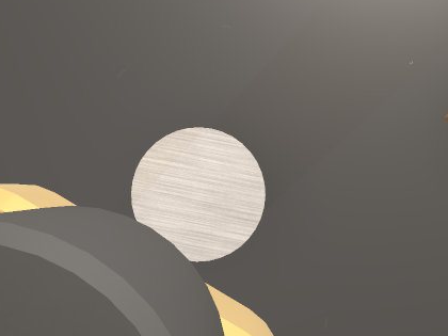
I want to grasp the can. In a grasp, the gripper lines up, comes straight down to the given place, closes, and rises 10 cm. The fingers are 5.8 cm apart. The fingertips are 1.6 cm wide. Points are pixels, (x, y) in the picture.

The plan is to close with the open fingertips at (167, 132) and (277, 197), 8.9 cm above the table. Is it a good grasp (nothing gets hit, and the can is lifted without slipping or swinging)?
Yes
